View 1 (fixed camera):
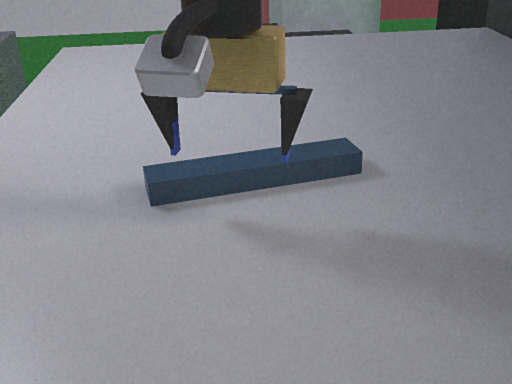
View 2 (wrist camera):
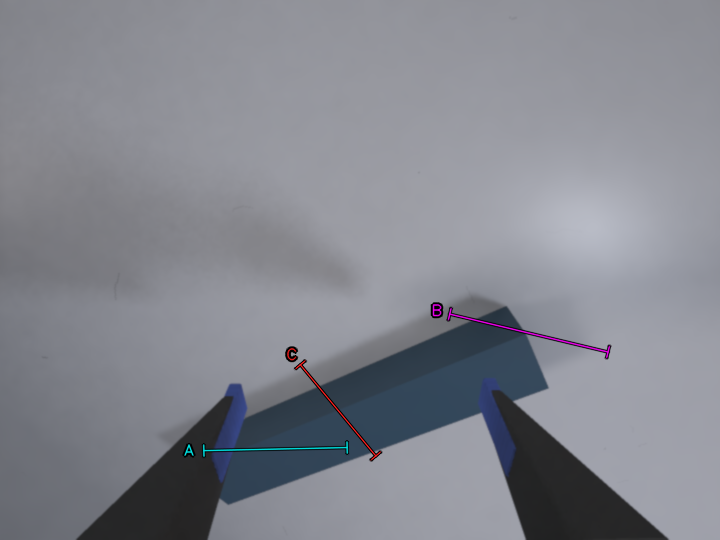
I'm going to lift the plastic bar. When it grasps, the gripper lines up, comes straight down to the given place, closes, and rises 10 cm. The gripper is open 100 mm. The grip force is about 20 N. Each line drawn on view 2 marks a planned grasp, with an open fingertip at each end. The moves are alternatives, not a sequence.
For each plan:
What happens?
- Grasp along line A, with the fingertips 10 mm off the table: A finger hits the plastic bar on the way in.
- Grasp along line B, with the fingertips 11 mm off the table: It slips out as the fingers close.
